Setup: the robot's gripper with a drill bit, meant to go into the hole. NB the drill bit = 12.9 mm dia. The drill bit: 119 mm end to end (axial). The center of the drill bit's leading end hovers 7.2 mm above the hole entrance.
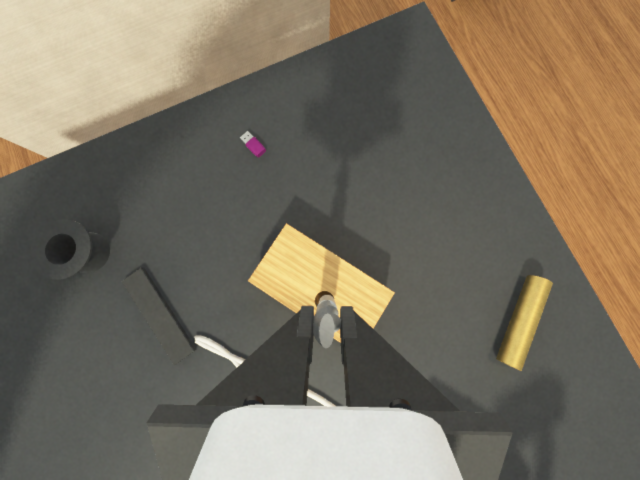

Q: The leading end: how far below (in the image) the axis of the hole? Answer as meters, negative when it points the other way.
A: 0.0009
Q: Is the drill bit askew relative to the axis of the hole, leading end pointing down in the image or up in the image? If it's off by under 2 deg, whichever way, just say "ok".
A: ok
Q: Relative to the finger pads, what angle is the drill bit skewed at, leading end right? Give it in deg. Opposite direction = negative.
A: 0.0
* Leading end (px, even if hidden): (327,302)
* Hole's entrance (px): (324,301)
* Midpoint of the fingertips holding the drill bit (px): (327,317)
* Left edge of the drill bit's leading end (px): (320,302)
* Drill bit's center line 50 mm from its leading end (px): (327,310)
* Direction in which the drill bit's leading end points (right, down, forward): [0.03, 0.13, 0.99]
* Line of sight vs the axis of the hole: 4.4 deg
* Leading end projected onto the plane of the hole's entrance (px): (327,302)
